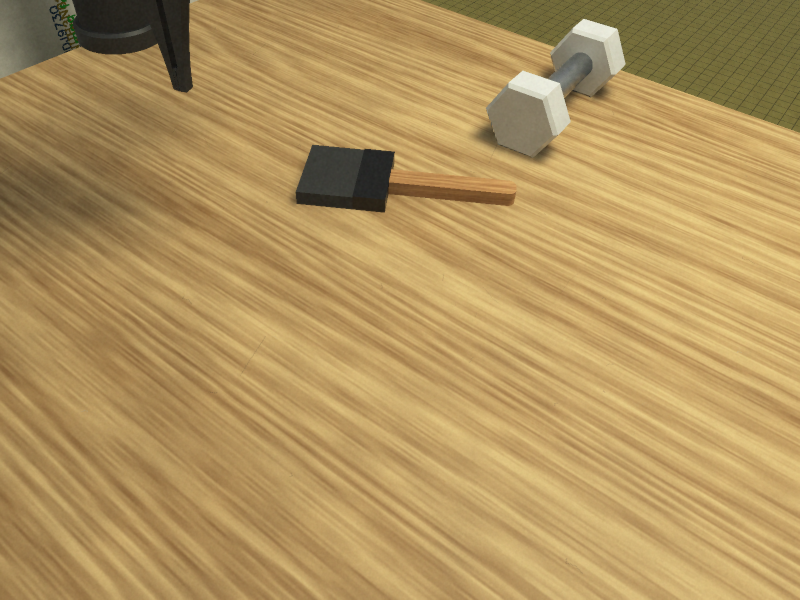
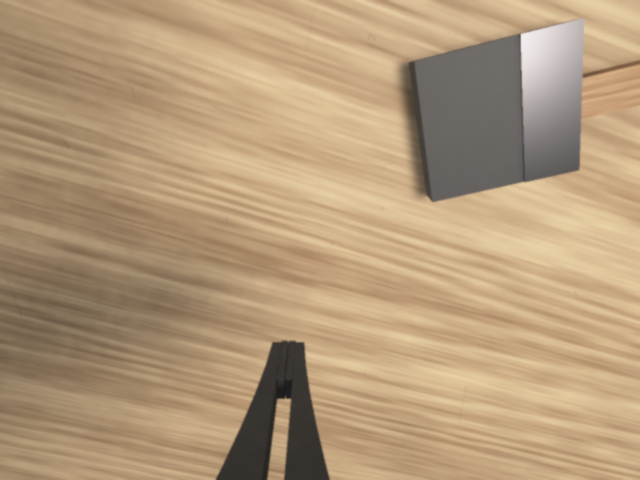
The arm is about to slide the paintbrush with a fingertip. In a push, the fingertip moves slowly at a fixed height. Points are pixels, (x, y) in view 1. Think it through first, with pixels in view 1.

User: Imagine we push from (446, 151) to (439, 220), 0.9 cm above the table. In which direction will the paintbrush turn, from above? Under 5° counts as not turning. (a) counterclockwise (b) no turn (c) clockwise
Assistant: Center of mass: (381, 180)
Looking along the push, its line passes 5.1 cm left of the center of mass.
Pushing on the left turns it clockwise.
Answer: c
